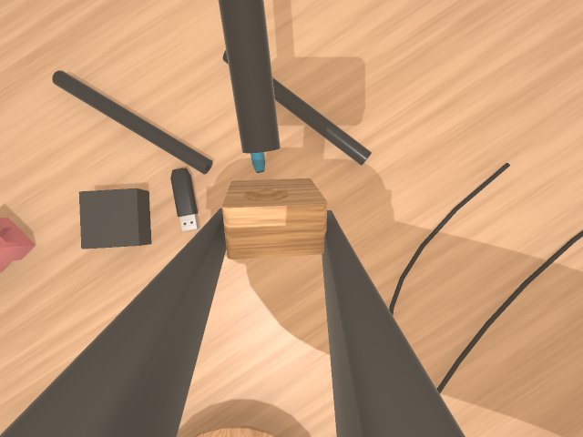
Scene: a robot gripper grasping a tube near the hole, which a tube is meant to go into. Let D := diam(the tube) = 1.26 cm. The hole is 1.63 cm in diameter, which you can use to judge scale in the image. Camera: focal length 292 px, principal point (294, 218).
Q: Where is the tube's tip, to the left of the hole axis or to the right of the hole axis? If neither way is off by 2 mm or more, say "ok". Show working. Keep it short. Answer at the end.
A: Tip at (261, 149), hole at (266, 194)
Gap along the axis ≈ 16.5 mm
Pushed straight in, it lands at (263, 197)
Its miss has a component of 2.8 px to the left
Scale that way ≈ 2.83 px/mm
Offset = 2.8 / 2.83 = 1.0 mm
Answer: ok
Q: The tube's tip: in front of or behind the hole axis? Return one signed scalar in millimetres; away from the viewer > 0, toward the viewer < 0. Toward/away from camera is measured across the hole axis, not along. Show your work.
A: Tip at (261, 149), hole at (266, 194)
Gap along the axis ≈ 16.5 mm
Pushed straight in, it lands at (263, 197)
Its miss has a component of 3.2 px toward the viewer
Scale that way ≈ 0.81 px/mm
Offset = 3.2 / 0.81 = 4.0 mm
Answer: -4.0
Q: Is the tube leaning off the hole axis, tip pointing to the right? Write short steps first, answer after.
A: Tip at (261, 149)
30 mm back along its center line: (247, 46)
If it were straight, that would be at (256, 45)
The difference has a component of 9.4 px to the left
At about 3.45 px/mm, that's 9.4 / 3.45 = 2.7 mm
Its back end leans asin(2.7 / 30) = 5° that way, so its tip points to the right
Answer: Yes
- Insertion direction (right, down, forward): [0.01, 0.93, 0.36]
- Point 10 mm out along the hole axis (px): (265, 167)
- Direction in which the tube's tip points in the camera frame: [0.10, 0.93, 0.35]
